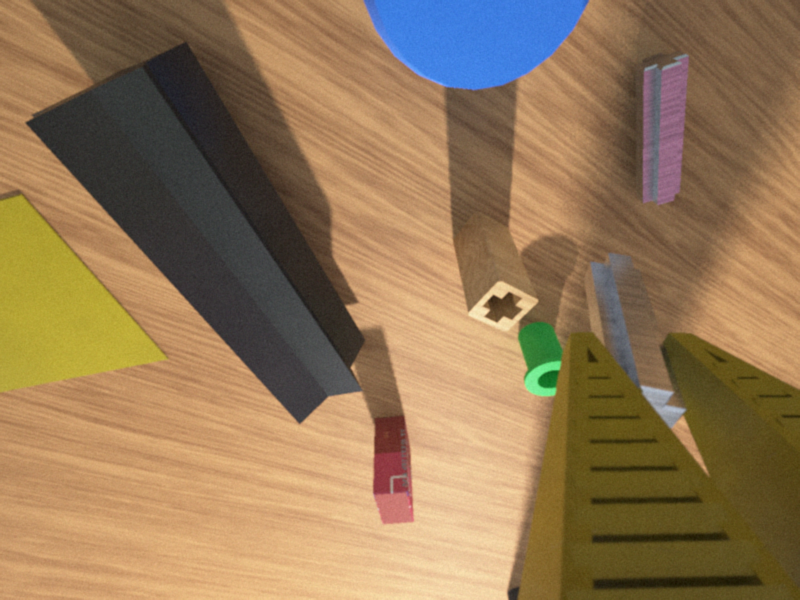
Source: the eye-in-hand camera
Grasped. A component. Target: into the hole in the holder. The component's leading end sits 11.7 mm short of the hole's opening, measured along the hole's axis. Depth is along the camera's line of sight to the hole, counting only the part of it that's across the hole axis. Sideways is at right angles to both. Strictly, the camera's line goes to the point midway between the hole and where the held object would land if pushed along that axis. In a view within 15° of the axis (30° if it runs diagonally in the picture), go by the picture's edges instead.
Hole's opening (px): (502, 307)
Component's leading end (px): (610, 272)
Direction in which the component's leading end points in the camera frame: [0.25, -0.58, 0.78]
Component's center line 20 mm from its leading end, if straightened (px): (648, 330)
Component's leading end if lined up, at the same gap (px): (511, 335)
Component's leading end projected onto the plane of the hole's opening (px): (593, 246)
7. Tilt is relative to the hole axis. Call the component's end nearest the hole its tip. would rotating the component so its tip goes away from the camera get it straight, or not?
no
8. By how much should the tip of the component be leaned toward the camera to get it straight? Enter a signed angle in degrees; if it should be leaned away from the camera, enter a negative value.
11°
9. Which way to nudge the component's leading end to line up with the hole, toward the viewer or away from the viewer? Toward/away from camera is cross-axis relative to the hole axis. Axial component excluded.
Away
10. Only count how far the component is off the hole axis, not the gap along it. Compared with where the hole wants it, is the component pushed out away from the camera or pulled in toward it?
Pulled in
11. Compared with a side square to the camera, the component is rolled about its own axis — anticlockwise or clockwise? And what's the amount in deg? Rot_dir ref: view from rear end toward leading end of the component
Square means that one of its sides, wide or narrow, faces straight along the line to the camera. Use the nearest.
28° clockwise
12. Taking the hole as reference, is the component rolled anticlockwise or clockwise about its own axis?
Anticlockwise
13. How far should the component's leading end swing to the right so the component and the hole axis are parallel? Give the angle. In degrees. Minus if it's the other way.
-12
